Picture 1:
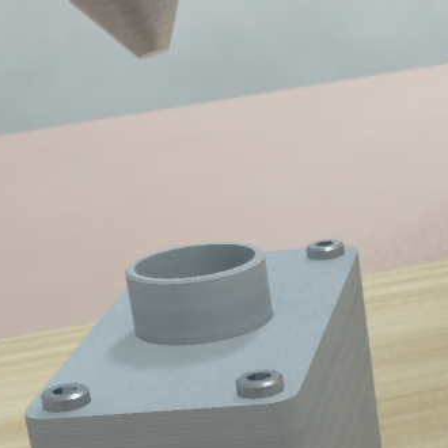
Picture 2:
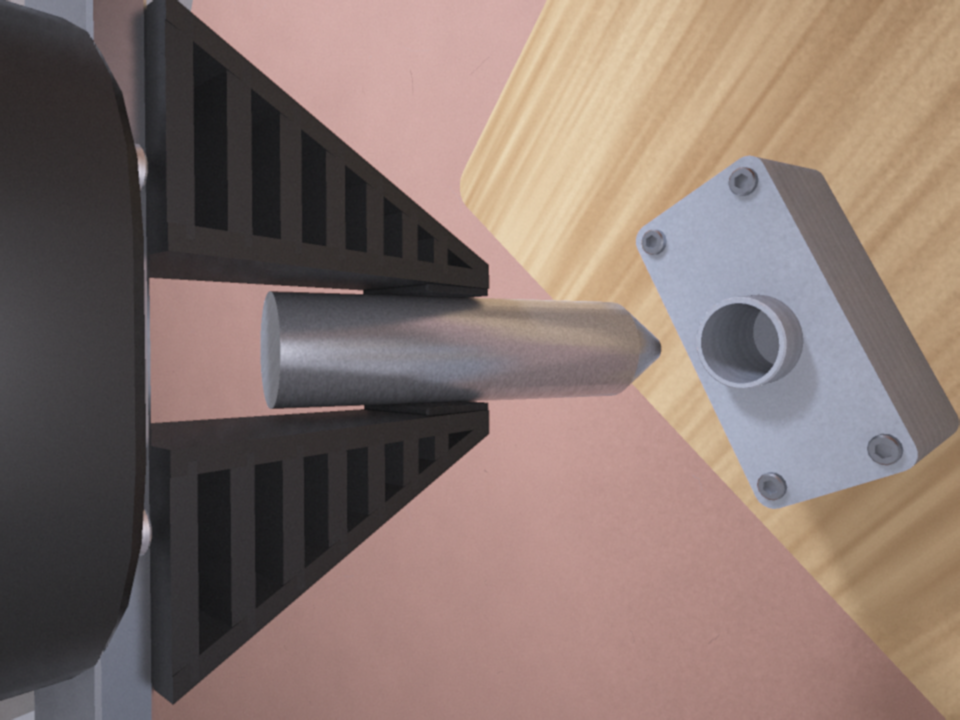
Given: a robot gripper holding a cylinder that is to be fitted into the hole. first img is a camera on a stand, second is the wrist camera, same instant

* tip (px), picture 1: [153, 53]
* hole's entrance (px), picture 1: [194, 260]
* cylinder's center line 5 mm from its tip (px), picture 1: [142, 21]
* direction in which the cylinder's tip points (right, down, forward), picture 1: [0.33, 0.94, 0.11]
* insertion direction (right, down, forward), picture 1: [0.09, 0.93, 0.35]
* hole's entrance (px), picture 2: [738, 343]
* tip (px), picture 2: [653, 348]
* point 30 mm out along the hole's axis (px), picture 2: [671, 357]
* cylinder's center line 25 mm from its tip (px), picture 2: [547, 349]
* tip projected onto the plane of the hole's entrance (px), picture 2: [725, 335]
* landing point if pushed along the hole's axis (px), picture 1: [185, 256]

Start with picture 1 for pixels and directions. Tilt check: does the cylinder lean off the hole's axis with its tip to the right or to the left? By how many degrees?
11 deg right

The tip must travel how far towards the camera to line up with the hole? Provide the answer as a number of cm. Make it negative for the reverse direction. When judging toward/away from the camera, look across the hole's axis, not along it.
+0.3

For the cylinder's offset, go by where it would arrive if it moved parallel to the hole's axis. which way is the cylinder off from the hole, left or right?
left

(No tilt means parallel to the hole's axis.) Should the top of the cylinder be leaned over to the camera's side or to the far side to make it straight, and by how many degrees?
To the camera's side, 16 degrees.

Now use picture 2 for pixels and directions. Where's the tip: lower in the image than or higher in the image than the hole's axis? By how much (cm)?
0.2 cm higher

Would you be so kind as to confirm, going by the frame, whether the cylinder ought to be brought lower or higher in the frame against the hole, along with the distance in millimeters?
Lower, 2 mm

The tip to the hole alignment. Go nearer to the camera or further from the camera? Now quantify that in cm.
0.3 cm nearer
